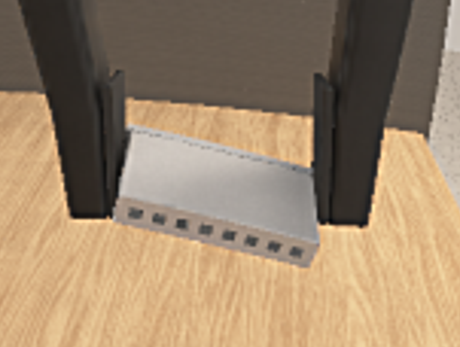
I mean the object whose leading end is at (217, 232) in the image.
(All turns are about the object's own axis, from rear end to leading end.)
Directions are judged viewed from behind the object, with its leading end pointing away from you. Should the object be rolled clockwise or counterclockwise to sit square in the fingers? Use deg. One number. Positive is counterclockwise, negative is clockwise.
-15
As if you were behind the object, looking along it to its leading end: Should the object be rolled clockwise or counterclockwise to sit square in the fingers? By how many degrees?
clockwise, 15 deg
